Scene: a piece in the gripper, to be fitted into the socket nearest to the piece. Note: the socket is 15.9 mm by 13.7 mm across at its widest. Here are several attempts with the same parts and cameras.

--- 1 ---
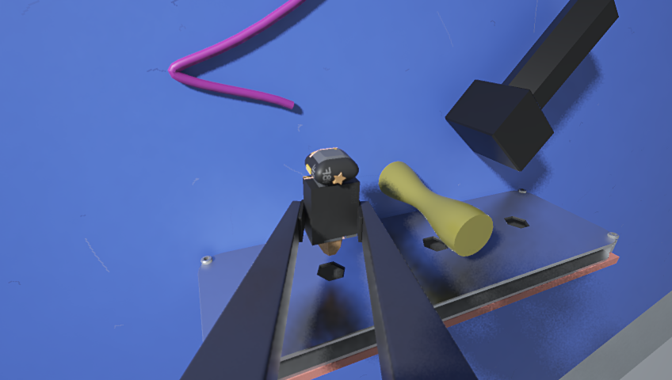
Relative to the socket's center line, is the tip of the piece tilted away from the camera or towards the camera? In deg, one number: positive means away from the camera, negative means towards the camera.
2
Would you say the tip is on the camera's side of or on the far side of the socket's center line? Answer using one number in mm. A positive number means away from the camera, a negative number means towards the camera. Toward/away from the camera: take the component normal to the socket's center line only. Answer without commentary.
2
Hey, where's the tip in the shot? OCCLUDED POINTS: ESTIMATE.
x=330, y=251
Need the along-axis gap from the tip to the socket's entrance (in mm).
12 mm

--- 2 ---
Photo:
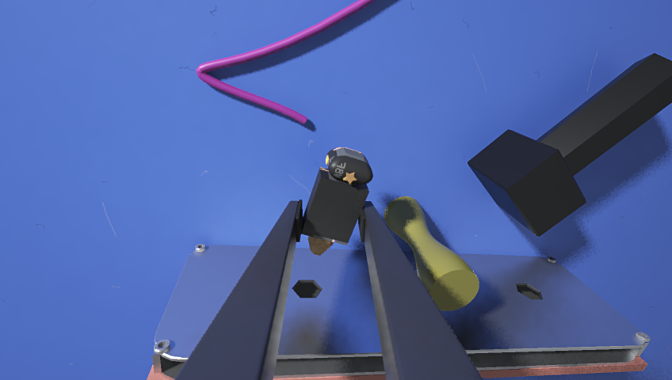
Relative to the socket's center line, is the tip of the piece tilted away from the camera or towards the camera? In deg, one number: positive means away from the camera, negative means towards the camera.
-1
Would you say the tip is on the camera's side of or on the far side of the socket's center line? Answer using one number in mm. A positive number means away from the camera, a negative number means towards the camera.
4
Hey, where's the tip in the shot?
x=316, y=251
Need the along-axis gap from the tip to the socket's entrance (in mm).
23 mm

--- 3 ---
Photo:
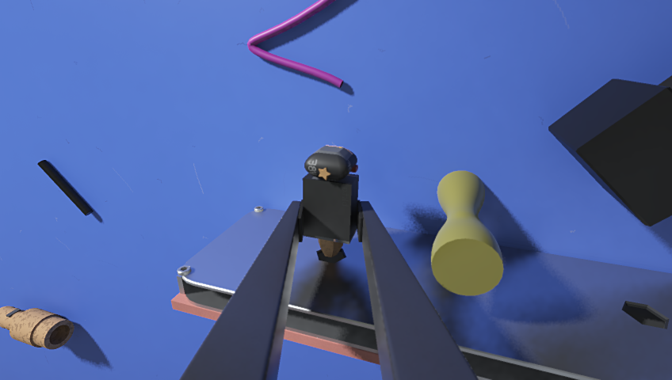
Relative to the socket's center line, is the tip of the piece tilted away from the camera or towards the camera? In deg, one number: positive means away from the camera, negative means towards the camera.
0
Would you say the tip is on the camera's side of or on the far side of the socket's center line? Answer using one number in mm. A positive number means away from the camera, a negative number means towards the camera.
0
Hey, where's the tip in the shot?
x=330, y=253
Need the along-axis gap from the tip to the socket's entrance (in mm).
0 mm
